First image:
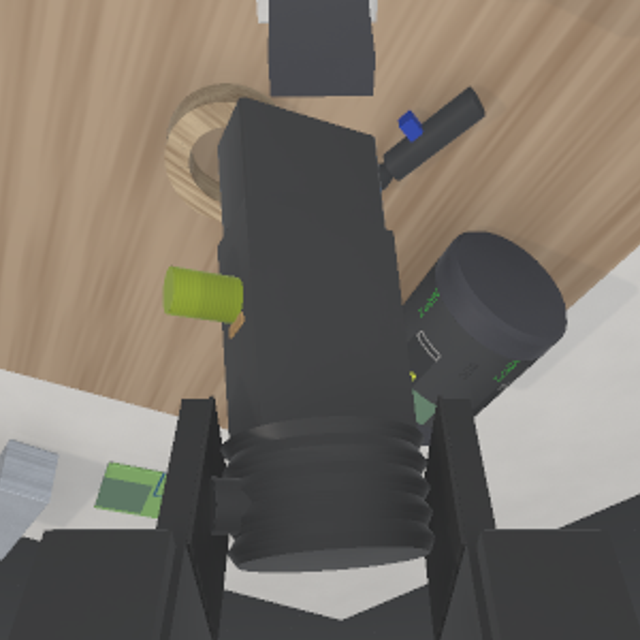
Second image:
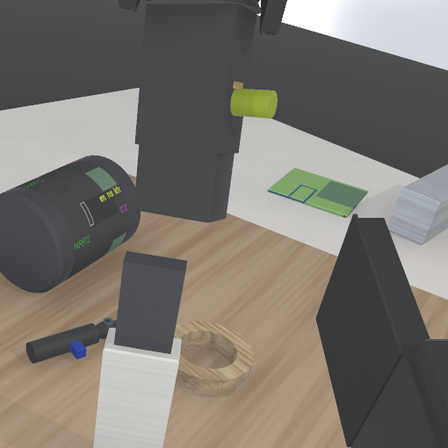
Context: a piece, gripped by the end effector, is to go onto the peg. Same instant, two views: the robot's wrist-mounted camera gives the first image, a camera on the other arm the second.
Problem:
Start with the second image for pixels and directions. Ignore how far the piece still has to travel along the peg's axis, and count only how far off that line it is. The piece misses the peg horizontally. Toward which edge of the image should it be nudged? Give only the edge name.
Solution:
left

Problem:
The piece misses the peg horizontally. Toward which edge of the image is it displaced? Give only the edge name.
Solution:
right

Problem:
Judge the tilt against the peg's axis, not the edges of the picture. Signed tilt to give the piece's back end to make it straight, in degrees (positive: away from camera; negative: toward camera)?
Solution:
-18°

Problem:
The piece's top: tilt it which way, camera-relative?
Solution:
Toward the camera.

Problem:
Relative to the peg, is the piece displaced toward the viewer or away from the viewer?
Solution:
Away from the viewer

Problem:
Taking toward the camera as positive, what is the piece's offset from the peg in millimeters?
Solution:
-1.8 mm

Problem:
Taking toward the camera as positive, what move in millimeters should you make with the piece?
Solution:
1.8 mm

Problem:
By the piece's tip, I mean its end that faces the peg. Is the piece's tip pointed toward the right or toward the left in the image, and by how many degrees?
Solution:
Toward the right, 3°
